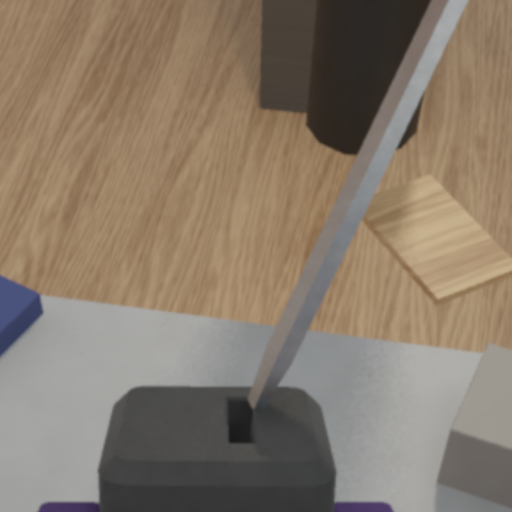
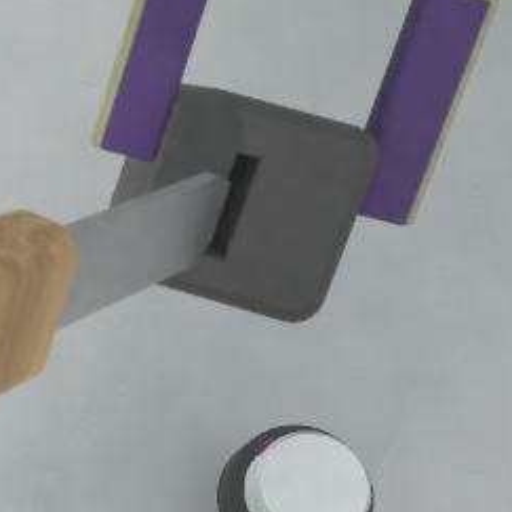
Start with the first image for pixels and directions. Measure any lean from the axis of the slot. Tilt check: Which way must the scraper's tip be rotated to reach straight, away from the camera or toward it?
The tip must be rotated 15° away from the camera.
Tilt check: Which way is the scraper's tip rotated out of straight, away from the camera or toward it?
The tip is rotated 15° toward the camera.
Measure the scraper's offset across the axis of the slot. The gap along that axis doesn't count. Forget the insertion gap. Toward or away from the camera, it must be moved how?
Toward the camera
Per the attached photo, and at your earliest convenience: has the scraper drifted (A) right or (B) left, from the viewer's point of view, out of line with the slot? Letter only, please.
A
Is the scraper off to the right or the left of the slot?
It's off to the right.
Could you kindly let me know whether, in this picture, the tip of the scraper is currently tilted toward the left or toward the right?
The tip is tilted toward the left.
